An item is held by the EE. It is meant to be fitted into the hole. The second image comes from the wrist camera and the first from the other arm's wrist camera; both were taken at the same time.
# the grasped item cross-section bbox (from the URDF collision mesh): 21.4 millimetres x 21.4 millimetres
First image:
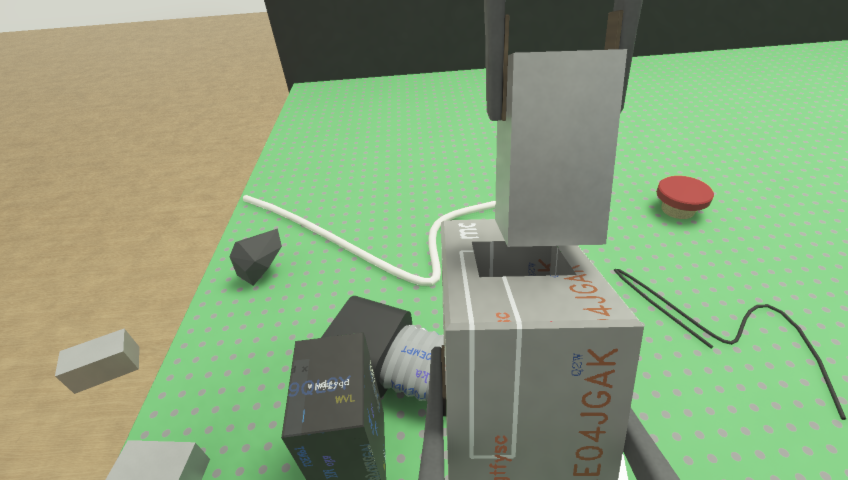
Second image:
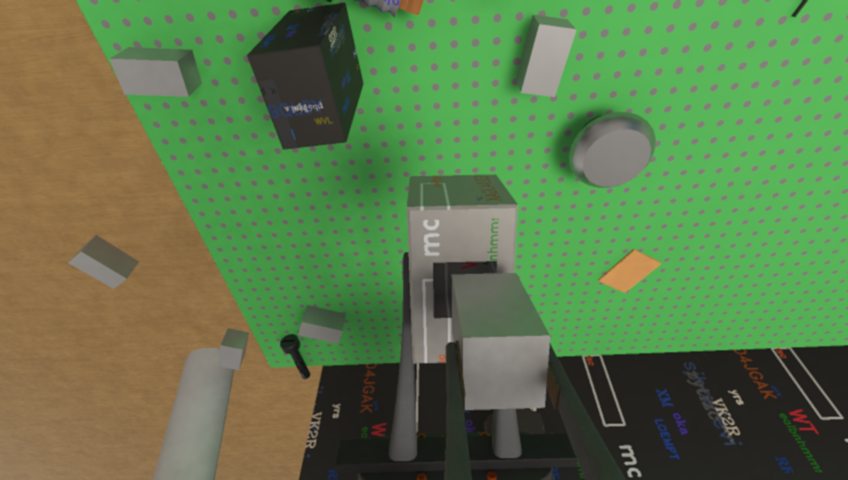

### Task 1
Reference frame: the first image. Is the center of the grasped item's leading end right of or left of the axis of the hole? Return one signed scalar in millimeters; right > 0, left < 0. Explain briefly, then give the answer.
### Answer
Tip at (545, 230), hole at (519, 256)
Gap along the axis ≈ 7.2 mm
Pushed straight in, it lands at (543, 258)
Its miss has a component of 24.1 px right
Scale that way ≈ 4.14 px/mm
Offset = 24.1 / 4.14 = 5.8 mm
Answer: 5.8

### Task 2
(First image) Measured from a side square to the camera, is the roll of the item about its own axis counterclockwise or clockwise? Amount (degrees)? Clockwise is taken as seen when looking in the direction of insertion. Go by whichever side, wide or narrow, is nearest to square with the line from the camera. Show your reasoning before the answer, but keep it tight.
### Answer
Across its tip, its midline runs from (500, 231) to (589, 229)
Square to the camera, that would run from (500, 228) to (592, 233)
So it's rolled about 14° counterclockwise
Answer: 14° counterclockwise

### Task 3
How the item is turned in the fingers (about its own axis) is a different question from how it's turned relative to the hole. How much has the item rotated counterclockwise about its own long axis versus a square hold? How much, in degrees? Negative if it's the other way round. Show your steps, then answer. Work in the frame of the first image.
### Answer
Across its tip, its midline runs from (500, 231) to (589, 229)
Square in the fingers, that would run from (500, 231) to (589, 229)
So it's rolled about 0°
Answer: 0

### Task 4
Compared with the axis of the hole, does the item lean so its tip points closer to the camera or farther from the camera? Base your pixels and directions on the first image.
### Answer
closer
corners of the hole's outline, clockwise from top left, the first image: (471, 241), (552, 239), (576, 275), (479, 277)
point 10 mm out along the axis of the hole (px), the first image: (520, 218)
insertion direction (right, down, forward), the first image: [0.03, 0.93, 0.36]
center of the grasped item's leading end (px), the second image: (483, 302)
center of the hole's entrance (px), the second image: (464, 290)
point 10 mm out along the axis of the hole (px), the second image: (467, 304)
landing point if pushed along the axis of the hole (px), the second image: (480, 292)
